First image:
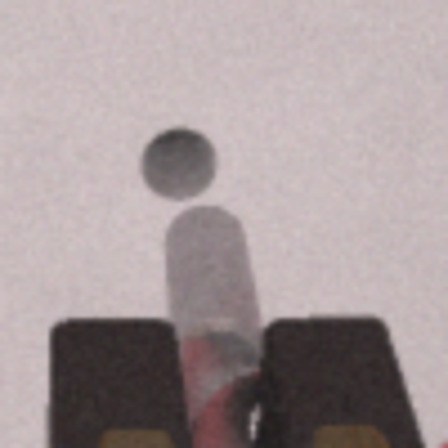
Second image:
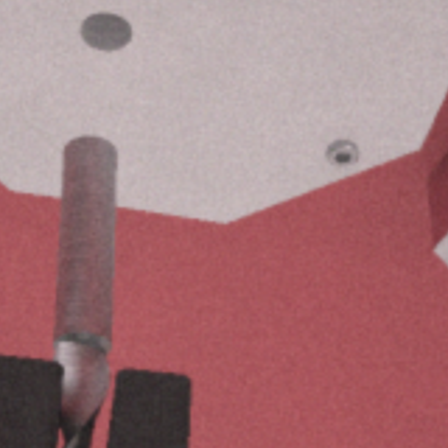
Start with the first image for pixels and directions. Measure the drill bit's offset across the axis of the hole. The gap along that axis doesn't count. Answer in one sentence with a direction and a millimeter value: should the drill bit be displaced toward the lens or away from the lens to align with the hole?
It should be displaced 1 mm away from the lens.
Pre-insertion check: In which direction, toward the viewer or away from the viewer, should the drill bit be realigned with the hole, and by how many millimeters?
Away from the viewer, 1 mm
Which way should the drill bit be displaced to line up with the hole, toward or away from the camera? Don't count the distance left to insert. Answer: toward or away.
away
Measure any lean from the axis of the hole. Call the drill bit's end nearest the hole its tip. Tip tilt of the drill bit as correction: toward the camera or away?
As correction, the tip should be tilted 5.4° toward the camera.
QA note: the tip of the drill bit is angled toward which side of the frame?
Right
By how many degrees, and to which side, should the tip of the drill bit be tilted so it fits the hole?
2.0° to the left
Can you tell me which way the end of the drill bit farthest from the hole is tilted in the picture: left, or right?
Left
